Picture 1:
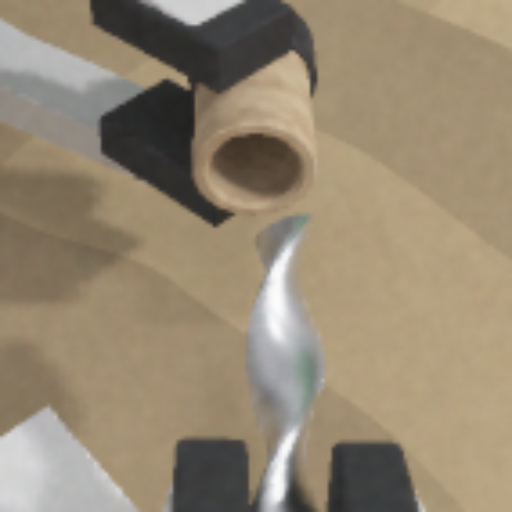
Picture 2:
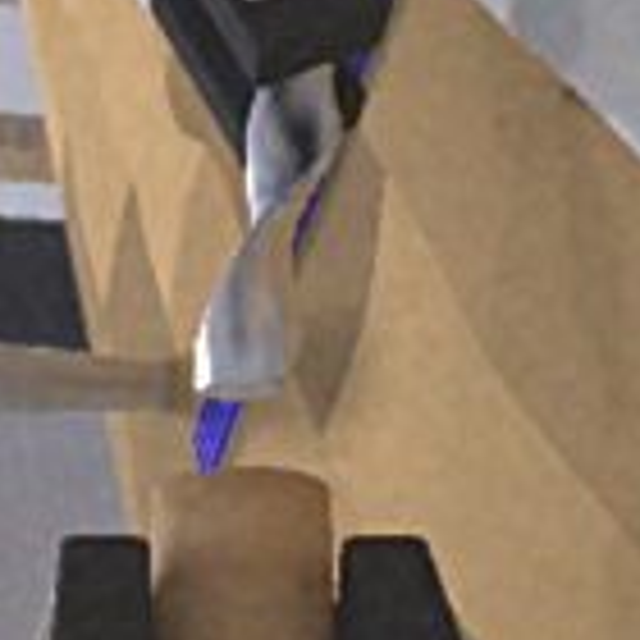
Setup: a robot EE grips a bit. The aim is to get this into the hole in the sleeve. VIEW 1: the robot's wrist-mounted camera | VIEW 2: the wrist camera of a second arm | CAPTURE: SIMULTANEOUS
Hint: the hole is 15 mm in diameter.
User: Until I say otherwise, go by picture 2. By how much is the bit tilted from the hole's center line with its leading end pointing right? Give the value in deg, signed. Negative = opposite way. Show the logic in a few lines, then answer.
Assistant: Leading end at [238, 390]
30 mm back along its center line: [285, 174]
If it were straight, that would be at [232, 168]
The difference has a component of 52.6 px right
At about 7.92 px/mm, that's 52.6 / 7.92 = 6.6 mm
Its tail end leans asin(6.6 / 30) = 13° that way, so its leading end points left
=> -13
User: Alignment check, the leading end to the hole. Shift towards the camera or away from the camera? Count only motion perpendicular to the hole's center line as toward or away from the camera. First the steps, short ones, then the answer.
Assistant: Picture 2: leading end at [238, 390], hole at [240, 490]
Picture 1: leading end at [283, 230], hole at [254, 172]
Let g be the gap along the axis, d the offset away from picture 2's camera, and s the offset to the right in picture 2
s ≈ 0.0 mm
In picture 2 it looks 11.8 mm out along the axis: 0.96 g - 0.26 d = 11.8
In picture 1 it looks 4.2 mm across the axis (right is positive): 0.99 d - 0.14 s = 4.2
Solving: g = 13.4 mm, d = 4.2 mm
=> towards
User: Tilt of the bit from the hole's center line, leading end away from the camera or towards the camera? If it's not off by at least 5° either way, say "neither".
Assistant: neither
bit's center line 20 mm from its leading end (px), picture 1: [285, 344]
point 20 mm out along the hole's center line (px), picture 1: [256, 258]
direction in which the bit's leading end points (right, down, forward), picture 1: [0.03, -0.93, 0.36]
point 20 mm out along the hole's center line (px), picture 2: [236, 325]
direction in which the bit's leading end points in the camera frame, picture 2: [-0.22, 0.95, -0.22]
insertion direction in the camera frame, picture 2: [0.00, 0.97, -0.22]
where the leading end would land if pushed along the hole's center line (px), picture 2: [240, 500]
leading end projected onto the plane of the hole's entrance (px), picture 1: [280, 174]
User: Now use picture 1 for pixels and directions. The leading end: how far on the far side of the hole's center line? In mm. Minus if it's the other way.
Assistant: 0.7
